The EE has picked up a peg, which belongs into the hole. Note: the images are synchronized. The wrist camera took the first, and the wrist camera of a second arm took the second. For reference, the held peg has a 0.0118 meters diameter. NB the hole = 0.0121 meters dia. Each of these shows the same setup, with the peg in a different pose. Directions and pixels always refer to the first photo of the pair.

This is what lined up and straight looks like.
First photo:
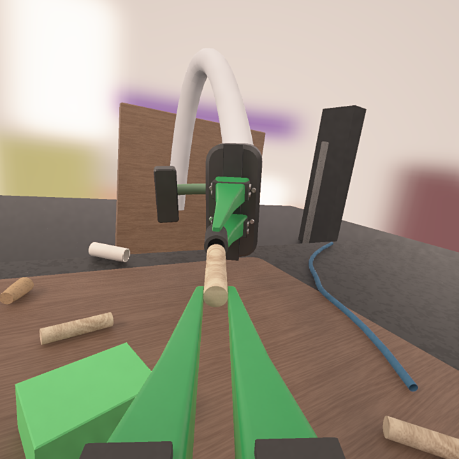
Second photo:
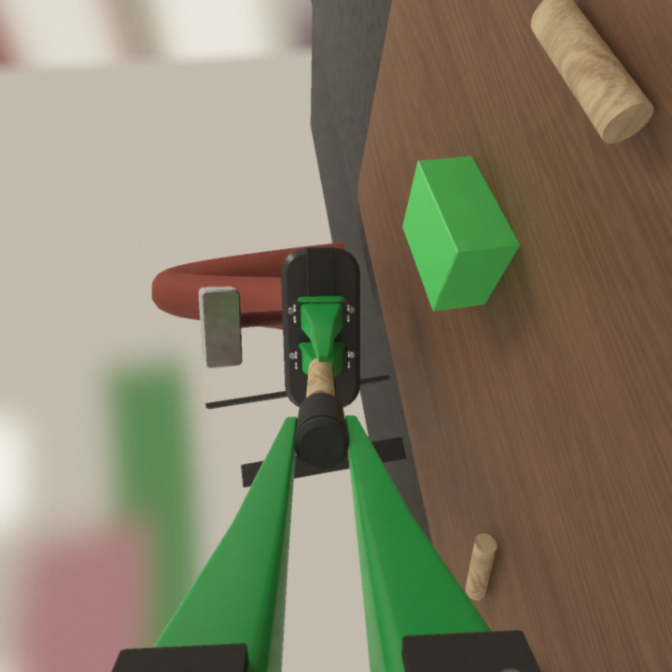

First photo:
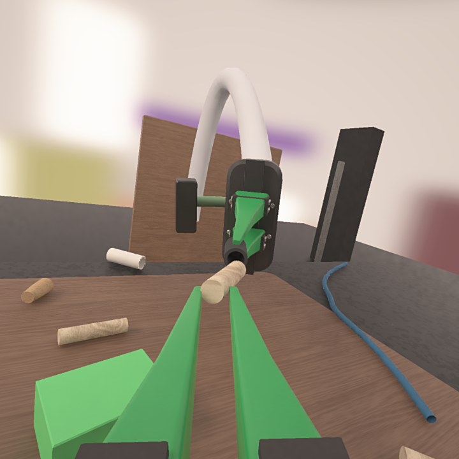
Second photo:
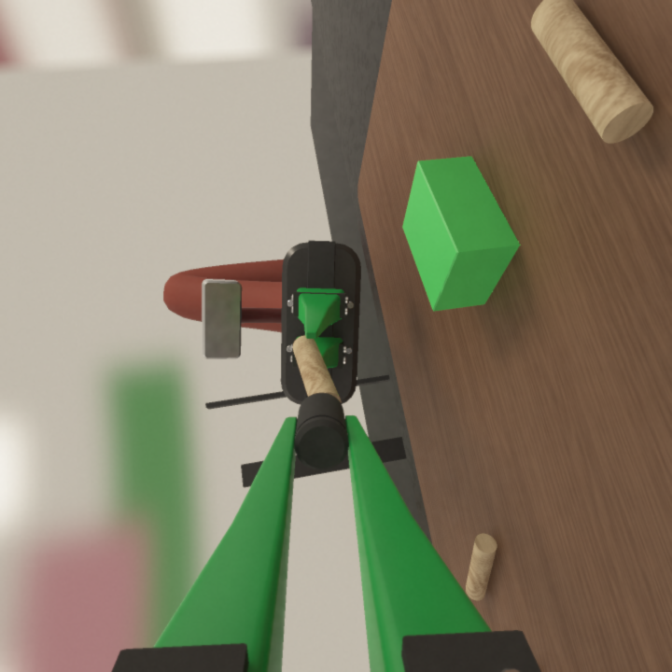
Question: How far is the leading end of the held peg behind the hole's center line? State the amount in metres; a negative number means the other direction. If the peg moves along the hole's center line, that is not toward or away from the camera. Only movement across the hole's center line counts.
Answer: 0.0023
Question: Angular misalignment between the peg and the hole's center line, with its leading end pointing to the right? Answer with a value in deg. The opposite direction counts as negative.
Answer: 14

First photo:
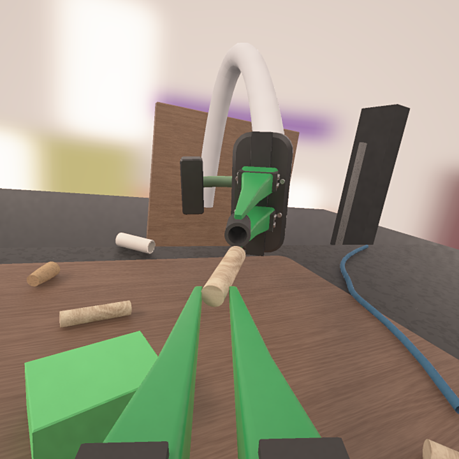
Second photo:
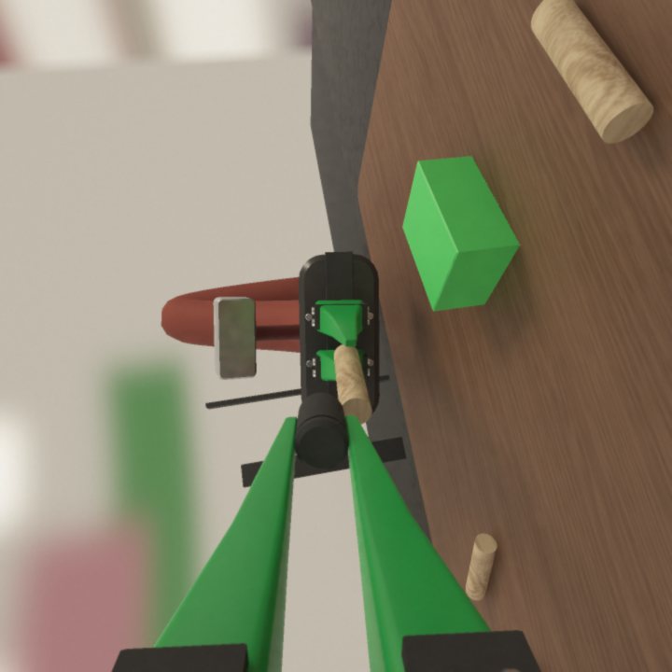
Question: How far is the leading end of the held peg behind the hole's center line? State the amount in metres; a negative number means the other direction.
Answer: 0.0128
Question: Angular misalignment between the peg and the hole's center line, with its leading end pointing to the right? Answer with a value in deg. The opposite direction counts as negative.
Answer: 10
